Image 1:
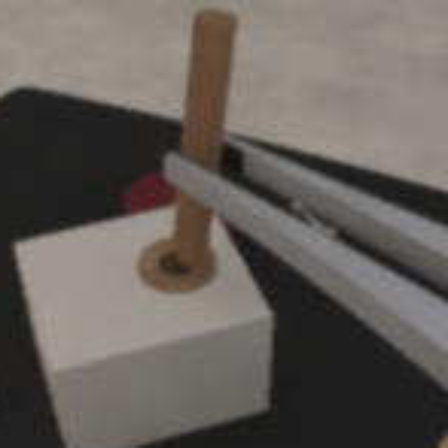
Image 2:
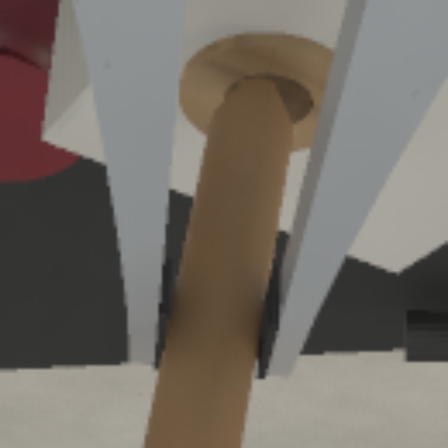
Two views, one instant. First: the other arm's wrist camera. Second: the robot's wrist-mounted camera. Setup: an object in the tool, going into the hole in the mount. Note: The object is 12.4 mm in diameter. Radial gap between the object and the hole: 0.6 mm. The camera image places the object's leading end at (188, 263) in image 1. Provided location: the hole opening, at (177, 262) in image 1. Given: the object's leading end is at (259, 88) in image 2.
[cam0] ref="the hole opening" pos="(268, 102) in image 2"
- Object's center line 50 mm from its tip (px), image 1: (202, 137)
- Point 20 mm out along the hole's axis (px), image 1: (174, 216)
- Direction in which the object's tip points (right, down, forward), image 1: [-0.11, 0.72, 0.68]
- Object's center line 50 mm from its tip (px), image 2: (204, 380)
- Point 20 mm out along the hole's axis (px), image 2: (262, 215)
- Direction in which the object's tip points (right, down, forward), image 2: [0.15, -0.87, 0.47]
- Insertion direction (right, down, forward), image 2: [0.05, -0.91, 0.42]
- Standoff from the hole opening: 0.4 mm
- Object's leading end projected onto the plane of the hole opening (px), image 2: (259, 85)
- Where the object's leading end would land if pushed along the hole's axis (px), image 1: (188, 264)
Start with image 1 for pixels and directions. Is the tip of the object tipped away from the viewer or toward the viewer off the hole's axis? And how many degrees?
Toward, 2 degrees
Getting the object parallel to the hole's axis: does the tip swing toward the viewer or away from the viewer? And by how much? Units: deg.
Away, 2 degrees
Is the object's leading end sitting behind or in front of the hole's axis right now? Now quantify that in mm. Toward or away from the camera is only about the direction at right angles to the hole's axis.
In front, 1.7 mm
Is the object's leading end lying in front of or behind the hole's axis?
In front
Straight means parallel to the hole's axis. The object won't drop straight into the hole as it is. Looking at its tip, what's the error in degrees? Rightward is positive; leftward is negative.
-7°
